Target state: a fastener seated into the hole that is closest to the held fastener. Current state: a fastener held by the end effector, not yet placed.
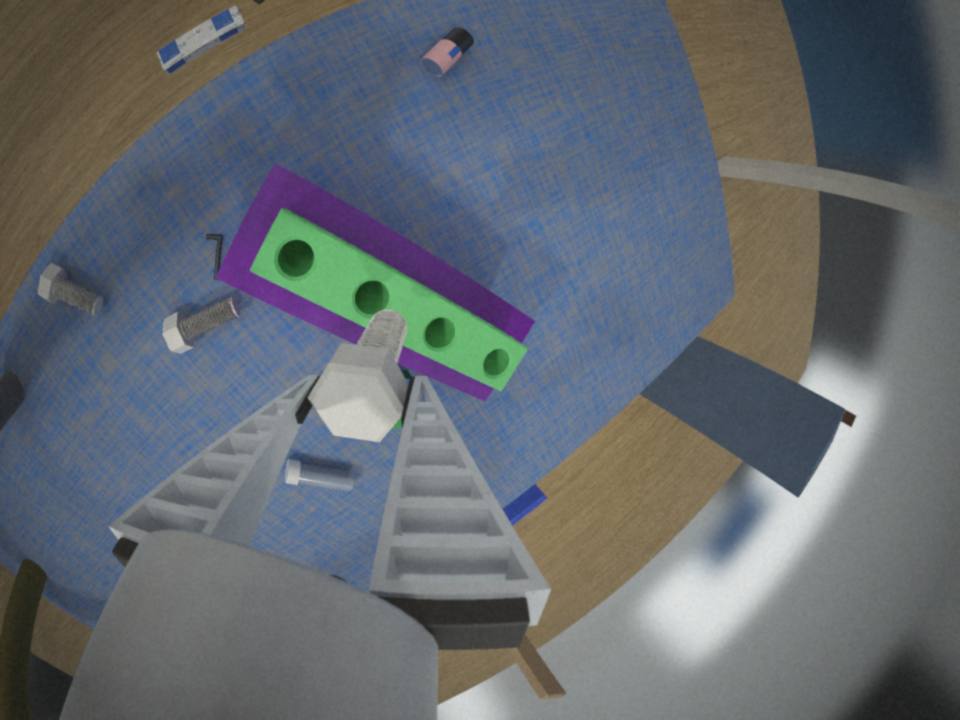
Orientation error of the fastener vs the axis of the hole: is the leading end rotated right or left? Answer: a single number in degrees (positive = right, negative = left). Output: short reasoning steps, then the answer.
Leading end at (388, 326)
50 mm back along its center line: (367, 375)
If it were straight, that would be at (416, 363)
The difference has a component of 47.8 px left
At about 2.47 px/mm, that's 47.8 / 2.47 = 19.4 mm
Its rear end leans asin(19.4 / 50) = 23° that way, so its leading end points right
So: 23
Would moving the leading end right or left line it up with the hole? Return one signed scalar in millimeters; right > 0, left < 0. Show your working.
Leading end at (388, 326), hole at (372, 298)
Gap along the axis ≈ 37.6 mm
Pushed straight in, it lands at (375, 308)
Its miss has a component of 2.2 px right
Scale that way ≈ 1.63 px/mm
Offset = 2.2 / 1.63 = 1.3 mm
So: -1.3
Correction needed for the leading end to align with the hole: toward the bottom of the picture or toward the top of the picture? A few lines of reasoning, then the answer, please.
Leading end at (388, 326), hole at (372, 298)
Gap along the axis ≈ 37.6 mm
Pushed straight in, it lands at (375, 308)
Its miss has a component of 10.2 px toward the bottom of the picture
Scale that way ≈ 1.6 px/mm
Offset = 10.2 / 1.6 = 6.4 mm
So: up
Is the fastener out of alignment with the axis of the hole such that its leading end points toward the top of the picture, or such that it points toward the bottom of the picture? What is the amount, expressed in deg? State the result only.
up, 3°
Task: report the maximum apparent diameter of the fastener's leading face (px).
35 px
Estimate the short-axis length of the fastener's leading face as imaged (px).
32 px
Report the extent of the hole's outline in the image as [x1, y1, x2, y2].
[355, 280, 389, 315]
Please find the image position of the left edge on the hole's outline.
(355, 301)
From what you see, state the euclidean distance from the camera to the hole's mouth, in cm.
22.8 cm
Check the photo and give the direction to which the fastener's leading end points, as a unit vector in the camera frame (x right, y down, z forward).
[-0.04, -0.46, 0.88]
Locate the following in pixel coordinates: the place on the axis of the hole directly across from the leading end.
(385, 315)
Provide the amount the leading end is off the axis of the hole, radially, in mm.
6.5 mm
